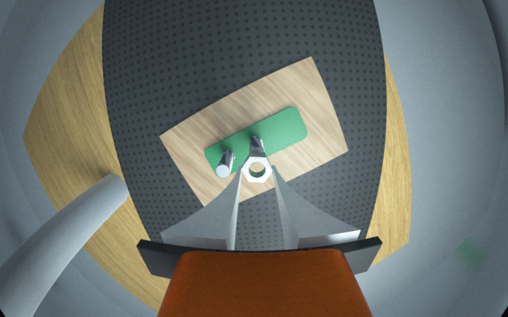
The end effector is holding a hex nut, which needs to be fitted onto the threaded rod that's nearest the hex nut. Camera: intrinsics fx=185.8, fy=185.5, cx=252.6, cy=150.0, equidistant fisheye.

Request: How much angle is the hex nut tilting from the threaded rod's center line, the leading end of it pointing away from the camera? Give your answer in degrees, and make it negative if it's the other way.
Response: 0.0
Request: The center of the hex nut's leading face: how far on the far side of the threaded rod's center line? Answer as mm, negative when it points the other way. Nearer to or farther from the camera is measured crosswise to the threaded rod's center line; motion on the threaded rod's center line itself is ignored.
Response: 9.6
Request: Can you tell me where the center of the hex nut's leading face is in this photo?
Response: [256, 164]
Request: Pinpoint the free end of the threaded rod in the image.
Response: [257, 155]
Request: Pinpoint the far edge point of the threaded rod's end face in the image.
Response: [257, 161]
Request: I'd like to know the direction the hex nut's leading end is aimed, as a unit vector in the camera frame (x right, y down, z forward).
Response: [0.00, -0.29, 0.96]
